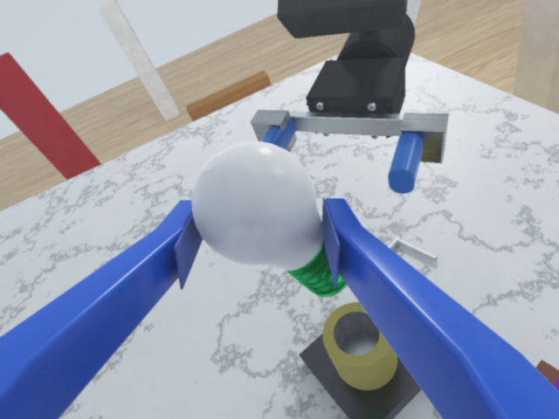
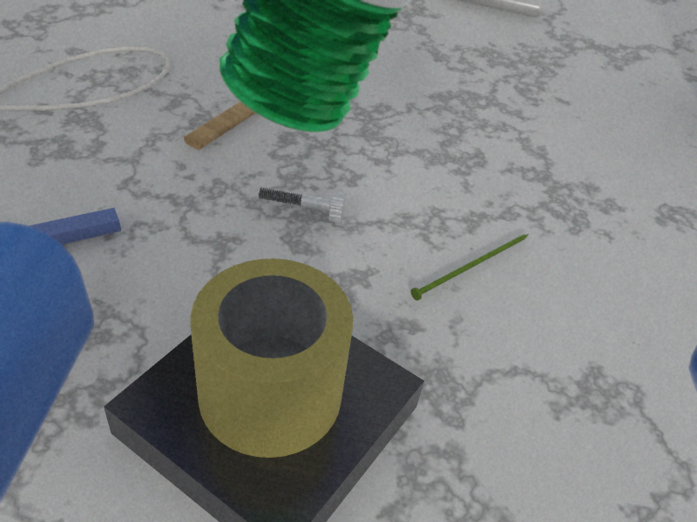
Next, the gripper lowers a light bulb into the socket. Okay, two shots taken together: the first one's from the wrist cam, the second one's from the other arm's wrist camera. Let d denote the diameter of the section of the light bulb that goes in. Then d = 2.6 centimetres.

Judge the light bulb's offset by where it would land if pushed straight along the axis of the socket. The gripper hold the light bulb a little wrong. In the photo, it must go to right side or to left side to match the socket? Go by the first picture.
Right side
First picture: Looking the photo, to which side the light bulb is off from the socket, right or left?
Left
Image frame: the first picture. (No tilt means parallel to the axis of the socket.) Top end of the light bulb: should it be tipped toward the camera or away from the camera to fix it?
toward
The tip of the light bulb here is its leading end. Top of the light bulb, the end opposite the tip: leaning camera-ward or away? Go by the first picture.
Away
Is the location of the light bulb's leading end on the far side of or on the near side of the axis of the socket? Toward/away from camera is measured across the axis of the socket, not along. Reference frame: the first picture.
near side
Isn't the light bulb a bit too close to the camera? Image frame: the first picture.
Yes
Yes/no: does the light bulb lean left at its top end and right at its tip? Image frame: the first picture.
yes
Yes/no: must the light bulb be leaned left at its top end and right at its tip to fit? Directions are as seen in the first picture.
no
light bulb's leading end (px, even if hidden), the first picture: (331, 273)
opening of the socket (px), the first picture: (356, 332)
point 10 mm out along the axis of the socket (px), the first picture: (353, 324)
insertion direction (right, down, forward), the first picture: [0.31, 0.70, 0.65]
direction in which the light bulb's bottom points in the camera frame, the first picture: [0.62, 0.60, 0.51]
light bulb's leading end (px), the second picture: (281, 93)
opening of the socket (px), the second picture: (272, 314)
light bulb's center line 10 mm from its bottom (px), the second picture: (302, 47)
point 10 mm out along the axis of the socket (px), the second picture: (273, 287)
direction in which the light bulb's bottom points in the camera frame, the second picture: [-0.43, 0.69, 0.58]
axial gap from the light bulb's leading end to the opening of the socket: 63 mm
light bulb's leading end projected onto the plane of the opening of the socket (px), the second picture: (275, 310)
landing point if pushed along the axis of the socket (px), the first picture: (354, 334)
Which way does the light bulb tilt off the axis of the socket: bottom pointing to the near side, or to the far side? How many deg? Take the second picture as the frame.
4 degrees to the near side
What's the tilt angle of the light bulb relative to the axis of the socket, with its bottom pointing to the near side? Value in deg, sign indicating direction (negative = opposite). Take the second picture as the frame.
4
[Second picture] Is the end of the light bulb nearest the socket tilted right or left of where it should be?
left
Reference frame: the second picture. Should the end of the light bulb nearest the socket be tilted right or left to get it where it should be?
right
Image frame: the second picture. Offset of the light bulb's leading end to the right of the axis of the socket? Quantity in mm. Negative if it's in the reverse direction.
0
